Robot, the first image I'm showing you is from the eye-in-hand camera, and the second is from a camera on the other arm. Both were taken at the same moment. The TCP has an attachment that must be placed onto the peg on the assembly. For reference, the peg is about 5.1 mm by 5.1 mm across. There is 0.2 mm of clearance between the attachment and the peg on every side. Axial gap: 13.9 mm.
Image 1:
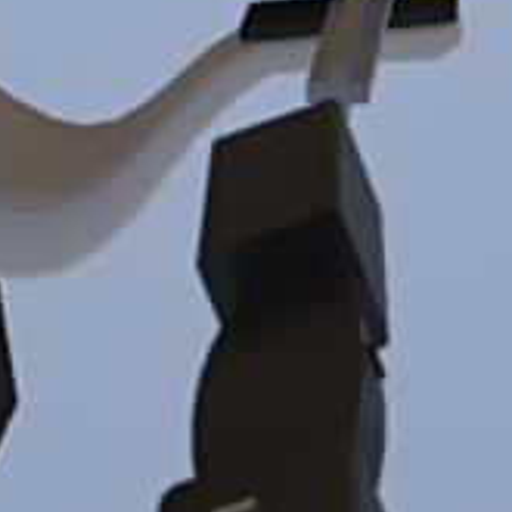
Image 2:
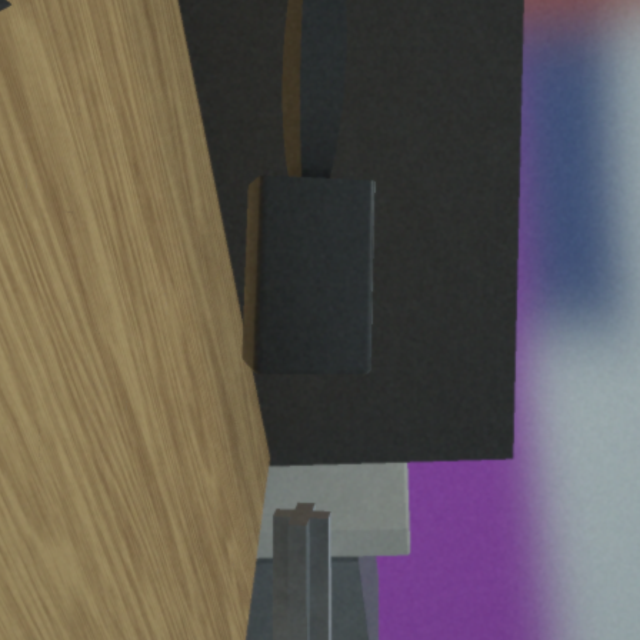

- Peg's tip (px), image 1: (337, 94)
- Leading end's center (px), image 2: (303, 367)
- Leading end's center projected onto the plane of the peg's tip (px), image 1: (320, 98)
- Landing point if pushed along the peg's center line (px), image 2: (303, 520)
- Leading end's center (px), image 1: (296, 178)
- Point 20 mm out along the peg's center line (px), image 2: (301, 297)
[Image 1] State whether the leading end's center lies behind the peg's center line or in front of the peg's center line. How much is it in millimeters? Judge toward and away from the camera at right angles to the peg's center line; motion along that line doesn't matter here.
1 mm behind
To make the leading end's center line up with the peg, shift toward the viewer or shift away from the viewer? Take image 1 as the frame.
Toward
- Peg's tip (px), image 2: (302, 513)
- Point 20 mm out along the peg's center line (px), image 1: (304, 214)
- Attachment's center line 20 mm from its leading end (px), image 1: (291, 330)
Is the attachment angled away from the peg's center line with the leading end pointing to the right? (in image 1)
No
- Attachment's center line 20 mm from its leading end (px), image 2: (310, 147)
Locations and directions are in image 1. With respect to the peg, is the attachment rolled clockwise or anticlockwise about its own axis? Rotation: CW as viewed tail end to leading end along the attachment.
Anticlockwise
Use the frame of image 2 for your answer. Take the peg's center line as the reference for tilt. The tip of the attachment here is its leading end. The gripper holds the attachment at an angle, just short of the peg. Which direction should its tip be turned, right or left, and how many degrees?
Right, 2 degrees
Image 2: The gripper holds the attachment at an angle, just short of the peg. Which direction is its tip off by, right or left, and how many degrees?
Left, 2 degrees
